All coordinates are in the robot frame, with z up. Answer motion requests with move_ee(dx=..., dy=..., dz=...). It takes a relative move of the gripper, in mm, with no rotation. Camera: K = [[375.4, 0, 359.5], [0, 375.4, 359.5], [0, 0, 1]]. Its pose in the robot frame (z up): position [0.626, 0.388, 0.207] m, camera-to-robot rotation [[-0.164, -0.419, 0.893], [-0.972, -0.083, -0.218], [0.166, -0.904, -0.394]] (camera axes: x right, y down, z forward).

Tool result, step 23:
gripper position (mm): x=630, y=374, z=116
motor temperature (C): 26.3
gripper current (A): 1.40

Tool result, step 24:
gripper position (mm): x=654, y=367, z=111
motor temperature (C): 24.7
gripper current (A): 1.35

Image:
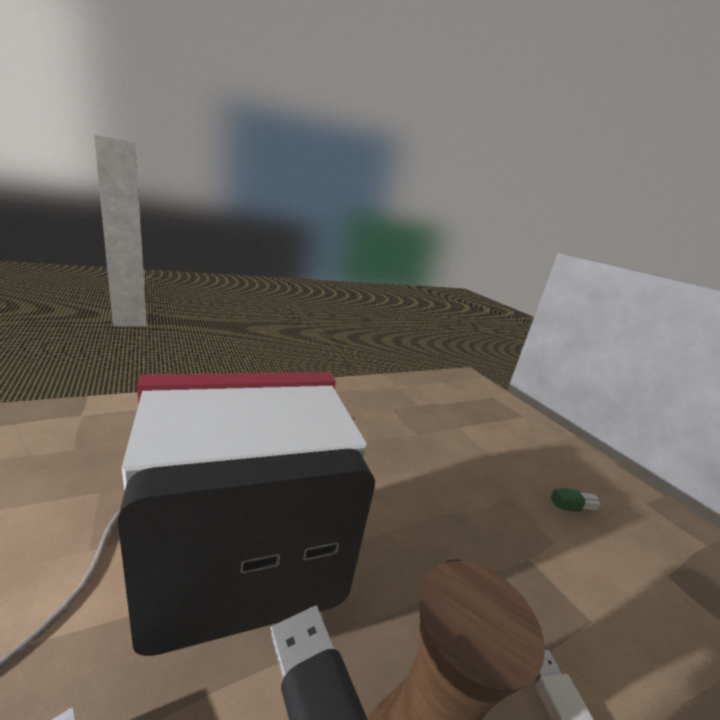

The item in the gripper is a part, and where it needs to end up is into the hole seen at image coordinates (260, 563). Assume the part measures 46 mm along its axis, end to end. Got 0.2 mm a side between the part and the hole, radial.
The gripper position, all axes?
x=654, y=367, z=111

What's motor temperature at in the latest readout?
24.7 C
